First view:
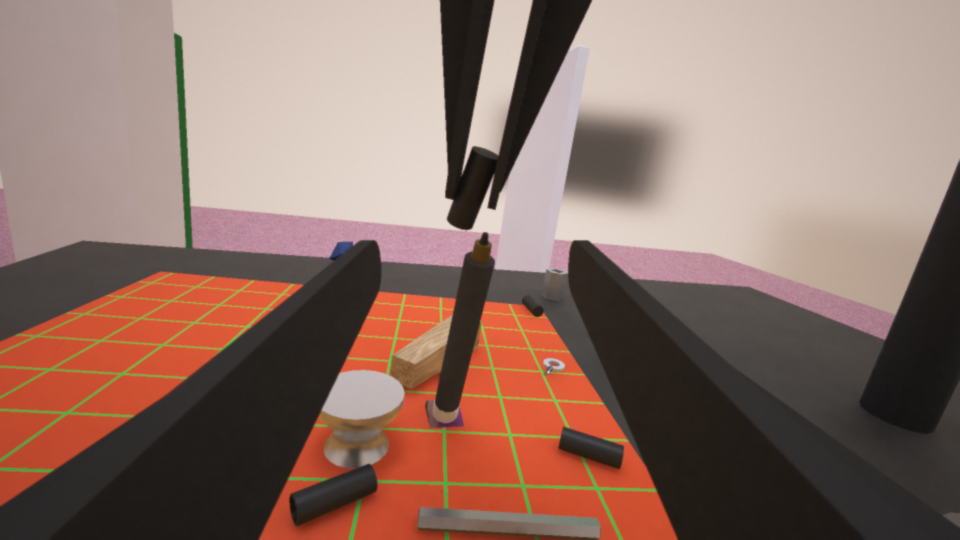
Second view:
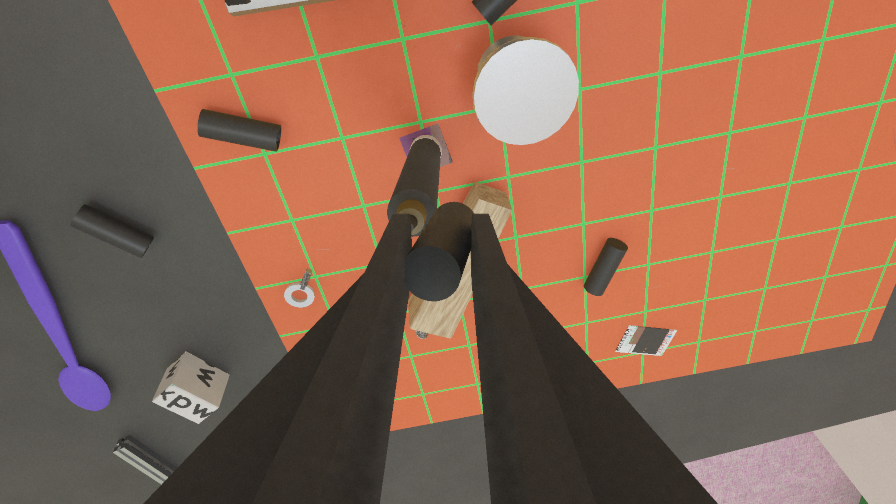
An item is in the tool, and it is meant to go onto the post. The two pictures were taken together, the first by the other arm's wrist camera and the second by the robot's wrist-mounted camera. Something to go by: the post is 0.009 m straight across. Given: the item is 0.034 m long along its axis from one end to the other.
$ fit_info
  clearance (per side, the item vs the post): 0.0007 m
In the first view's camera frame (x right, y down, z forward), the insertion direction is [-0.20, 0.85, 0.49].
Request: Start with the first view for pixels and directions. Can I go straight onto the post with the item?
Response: No. Tilt the item's rear end 9° to the left, pivoting on its leading end. Move the item 12.8 mm to the right and 1.2 mm further from the camera. Then guide it straight on.
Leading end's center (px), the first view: [459, 223]
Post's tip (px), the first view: [485, 233]
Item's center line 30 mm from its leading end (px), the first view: [482, 161]
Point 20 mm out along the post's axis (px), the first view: [495, 192]
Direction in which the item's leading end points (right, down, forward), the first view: [-0.35, 0.80, 0.48]
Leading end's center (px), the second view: [454, 224]
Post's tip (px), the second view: [408, 227]
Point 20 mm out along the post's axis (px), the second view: [402, 253]
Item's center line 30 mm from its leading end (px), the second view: [434, 266]
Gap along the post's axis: 2.6 mm
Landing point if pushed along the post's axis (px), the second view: [454, 221]
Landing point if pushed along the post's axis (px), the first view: [458, 228]
